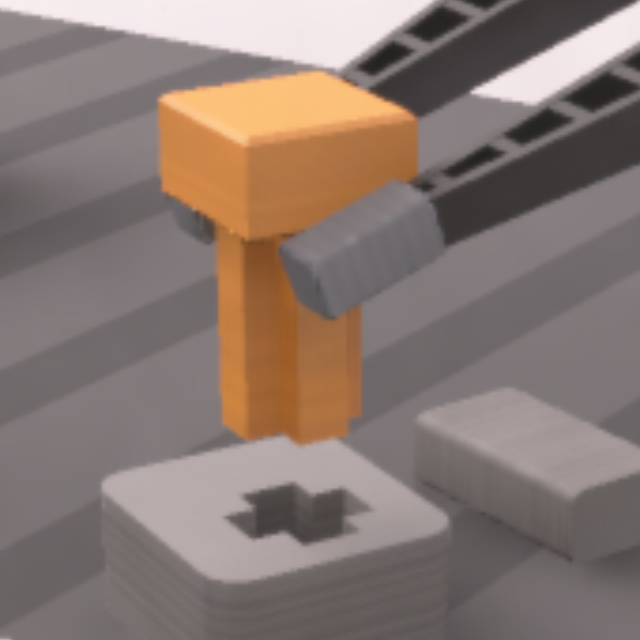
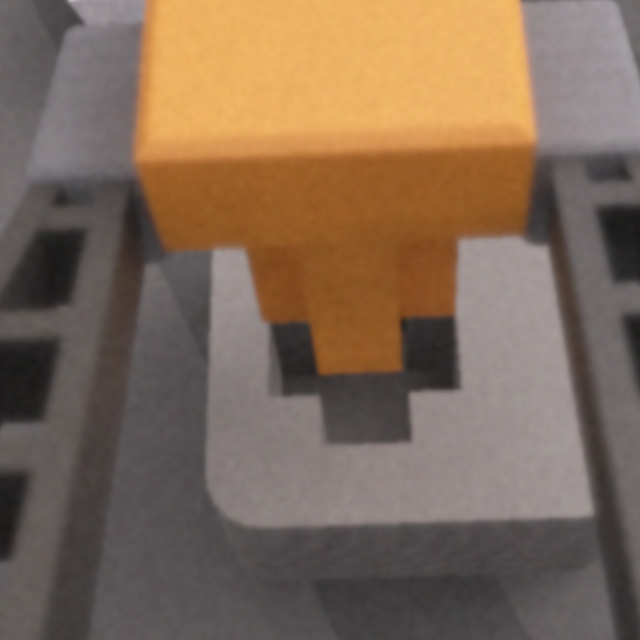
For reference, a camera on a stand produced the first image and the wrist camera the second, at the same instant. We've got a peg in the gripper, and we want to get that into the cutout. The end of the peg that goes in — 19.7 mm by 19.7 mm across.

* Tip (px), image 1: [292, 419]
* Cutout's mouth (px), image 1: [299, 513]
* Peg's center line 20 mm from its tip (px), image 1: [289, 294]
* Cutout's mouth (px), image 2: [363, 351]
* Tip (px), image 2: [357, 282]
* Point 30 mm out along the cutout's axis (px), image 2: [350, 223]
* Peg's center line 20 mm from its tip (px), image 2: [348, 185]
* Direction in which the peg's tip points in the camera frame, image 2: [0.06, 0.56, 0.83]
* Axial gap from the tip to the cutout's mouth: 0.016 m
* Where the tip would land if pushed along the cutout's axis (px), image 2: [363, 344]
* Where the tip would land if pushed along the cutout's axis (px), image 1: [294, 514]

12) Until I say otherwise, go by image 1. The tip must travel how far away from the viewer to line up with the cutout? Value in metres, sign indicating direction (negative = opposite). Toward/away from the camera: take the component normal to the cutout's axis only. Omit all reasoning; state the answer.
0.000

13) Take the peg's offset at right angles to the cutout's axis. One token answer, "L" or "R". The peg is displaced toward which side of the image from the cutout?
L

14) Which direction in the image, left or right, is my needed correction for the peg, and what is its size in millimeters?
Right, 1 mm
